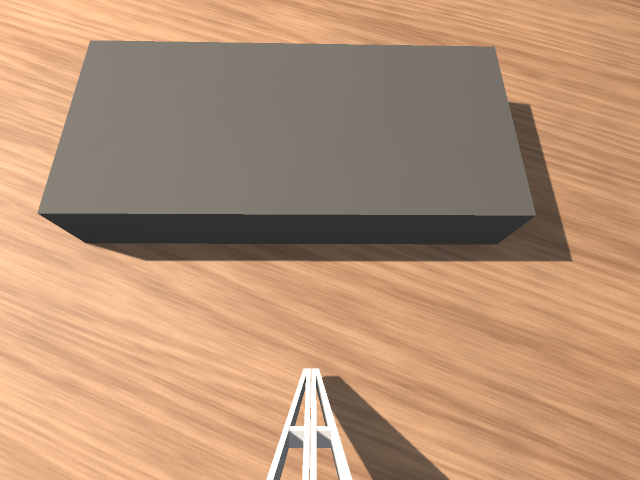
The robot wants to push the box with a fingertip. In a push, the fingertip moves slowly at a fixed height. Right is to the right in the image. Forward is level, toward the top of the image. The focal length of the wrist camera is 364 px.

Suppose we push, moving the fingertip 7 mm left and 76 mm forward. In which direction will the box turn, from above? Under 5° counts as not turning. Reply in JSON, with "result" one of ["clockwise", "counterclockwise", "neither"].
{"result": "neither"}

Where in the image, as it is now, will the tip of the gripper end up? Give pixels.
(296, 189)

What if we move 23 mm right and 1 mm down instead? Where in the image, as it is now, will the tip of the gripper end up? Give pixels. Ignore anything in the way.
(373, 374)

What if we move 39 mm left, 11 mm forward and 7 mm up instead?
(201, 339)

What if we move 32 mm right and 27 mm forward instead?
(393, 300)
